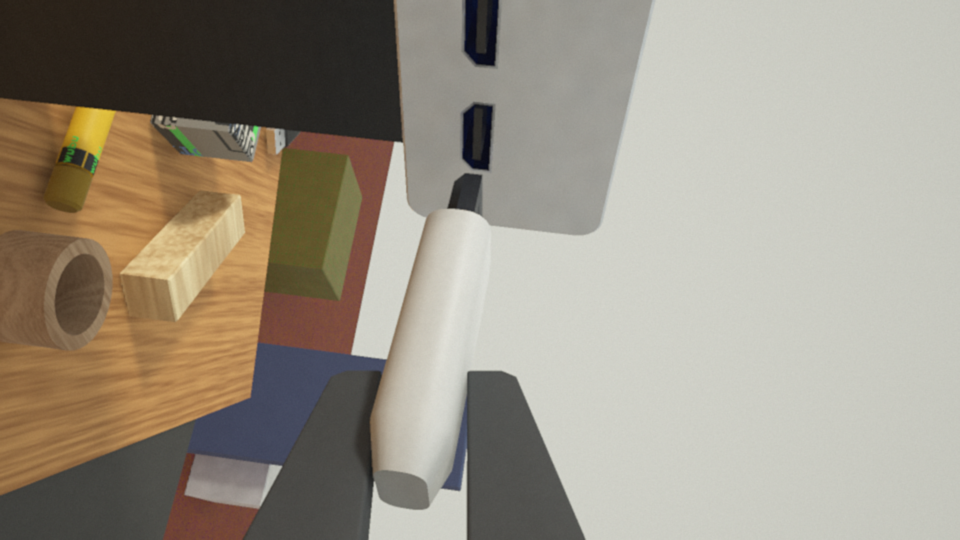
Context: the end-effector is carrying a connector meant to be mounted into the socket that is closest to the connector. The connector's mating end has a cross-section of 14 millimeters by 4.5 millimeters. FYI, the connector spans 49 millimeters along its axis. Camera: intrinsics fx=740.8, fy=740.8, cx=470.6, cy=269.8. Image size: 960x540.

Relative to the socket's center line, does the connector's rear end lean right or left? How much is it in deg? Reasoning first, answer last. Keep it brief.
Tip at [468, 203]
30 mm back along its center line: [432, 360]
If it were straight, that would be at [438, 361]
The difference has a component of 6.1 px left
At about 7.37 px/mm, that's 6.1 / 7.37 = 0.8 mm
Its rear end leans asin(0.8 / 30) = 2° that way, so its tip points right
Final answer: 2° left
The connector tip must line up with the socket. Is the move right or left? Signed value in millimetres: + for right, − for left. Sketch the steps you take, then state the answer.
Tip at [468, 203], socket at [476, 138]
Gap along the axis ≈ 12.8 mm
Pushed straight in, it lands at [479, 150]
Its miss has a component of 4.7 px right
Scale that way ≈ 5.88 px/mm
Offset = 4.7 / 5.88 = 0.8 mm
Final answer: -0.8
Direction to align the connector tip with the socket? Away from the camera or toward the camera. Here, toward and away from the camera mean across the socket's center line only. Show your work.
Tip at [468, 203], socket at [476, 138]
Gap along the axis ≈ 12.8 mm
Pushed straight in, it lands at [479, 150]
Its miss has a component of 11.9 px away from the camera
Scale that way ≈ 4.43 px/mm
Offset = 11.9 / 4.43 = 2.7 mm
Final answer: toward
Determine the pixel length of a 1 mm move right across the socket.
5.9
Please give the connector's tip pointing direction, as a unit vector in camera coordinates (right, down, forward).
[0.16, -0.77, 0.62]
